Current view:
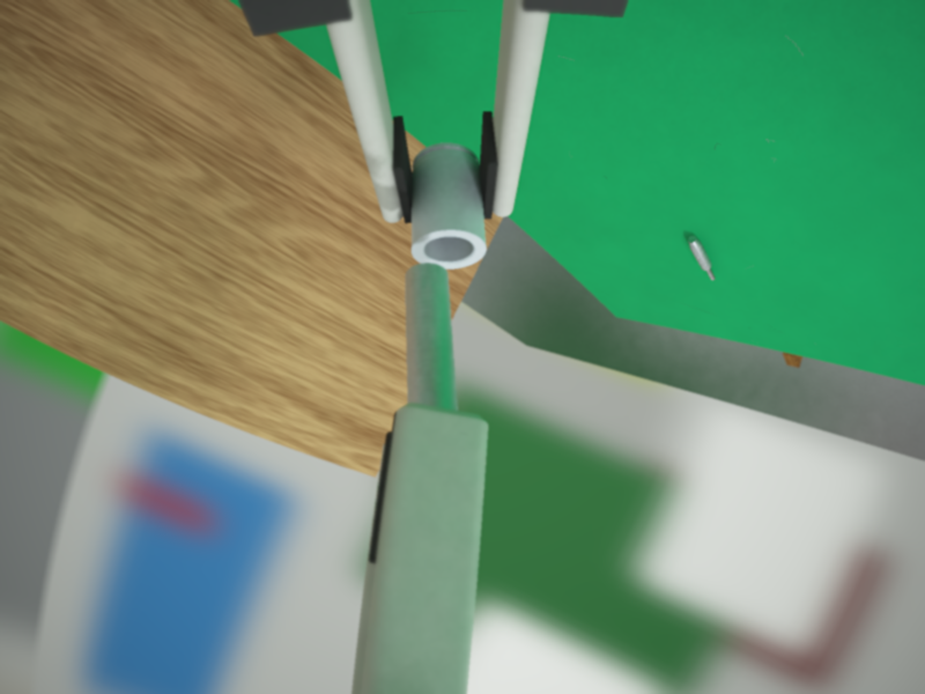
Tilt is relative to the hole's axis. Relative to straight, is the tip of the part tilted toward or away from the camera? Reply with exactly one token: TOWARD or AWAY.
AWAY
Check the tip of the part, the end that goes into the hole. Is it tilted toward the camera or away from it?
Away from it
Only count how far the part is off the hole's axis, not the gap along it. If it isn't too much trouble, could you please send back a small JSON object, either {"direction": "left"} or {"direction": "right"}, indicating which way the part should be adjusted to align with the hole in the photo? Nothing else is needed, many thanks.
{"direction": "right"}
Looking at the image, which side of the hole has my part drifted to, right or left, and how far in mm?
Left, 5.5 mm
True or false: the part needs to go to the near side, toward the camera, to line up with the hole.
False
